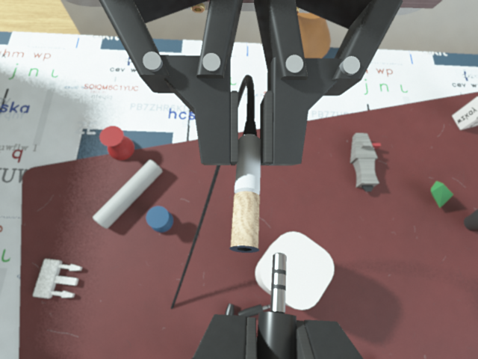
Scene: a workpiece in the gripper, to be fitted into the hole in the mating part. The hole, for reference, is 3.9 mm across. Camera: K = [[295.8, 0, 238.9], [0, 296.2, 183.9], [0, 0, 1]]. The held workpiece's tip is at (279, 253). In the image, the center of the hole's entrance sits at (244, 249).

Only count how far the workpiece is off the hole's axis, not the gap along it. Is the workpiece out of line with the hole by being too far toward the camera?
Yes

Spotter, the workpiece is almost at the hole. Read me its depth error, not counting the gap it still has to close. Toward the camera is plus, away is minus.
+1.9 mm

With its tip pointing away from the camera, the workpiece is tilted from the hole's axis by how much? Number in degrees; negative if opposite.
2

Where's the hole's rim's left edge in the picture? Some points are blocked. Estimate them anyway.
(237, 248)

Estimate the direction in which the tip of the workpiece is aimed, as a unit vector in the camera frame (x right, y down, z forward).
[0.10, -0.88, 0.46]

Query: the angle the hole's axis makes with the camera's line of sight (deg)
77

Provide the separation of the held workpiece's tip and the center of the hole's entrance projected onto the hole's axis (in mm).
1.3

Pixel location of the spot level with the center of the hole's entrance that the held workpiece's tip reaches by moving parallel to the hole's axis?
(279, 248)
